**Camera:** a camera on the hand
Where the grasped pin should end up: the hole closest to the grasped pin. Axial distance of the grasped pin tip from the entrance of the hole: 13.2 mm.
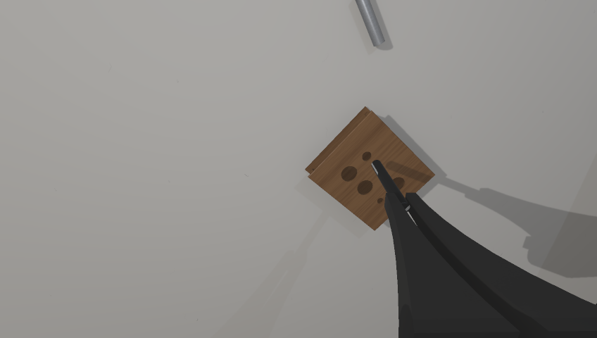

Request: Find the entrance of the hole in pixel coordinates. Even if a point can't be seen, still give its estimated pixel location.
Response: (366, 156)

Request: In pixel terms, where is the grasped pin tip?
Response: (376, 164)

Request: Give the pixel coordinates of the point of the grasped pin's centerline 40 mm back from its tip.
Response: (390, 187)

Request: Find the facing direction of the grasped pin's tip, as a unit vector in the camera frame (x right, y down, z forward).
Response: [-0.01, -0.40, 0.92]

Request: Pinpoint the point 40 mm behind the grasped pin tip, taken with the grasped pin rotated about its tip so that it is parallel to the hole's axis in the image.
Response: (397, 186)

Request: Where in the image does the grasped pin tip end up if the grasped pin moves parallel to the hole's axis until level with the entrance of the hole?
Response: (370, 158)

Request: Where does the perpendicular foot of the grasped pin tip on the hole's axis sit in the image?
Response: (372, 162)

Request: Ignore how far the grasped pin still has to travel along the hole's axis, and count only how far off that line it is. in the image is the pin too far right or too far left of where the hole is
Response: too far right

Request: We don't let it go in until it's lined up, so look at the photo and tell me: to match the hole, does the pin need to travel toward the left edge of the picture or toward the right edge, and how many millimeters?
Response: Toward the left edge, 3.2 mm

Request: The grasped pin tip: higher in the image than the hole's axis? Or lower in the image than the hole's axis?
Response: lower

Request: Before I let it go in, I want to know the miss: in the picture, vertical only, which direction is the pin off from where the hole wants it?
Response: Down

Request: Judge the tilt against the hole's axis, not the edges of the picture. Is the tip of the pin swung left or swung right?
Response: It's swung right.

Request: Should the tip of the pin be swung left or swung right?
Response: It should be swung left.

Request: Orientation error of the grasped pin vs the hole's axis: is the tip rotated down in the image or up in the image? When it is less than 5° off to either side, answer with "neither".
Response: neither
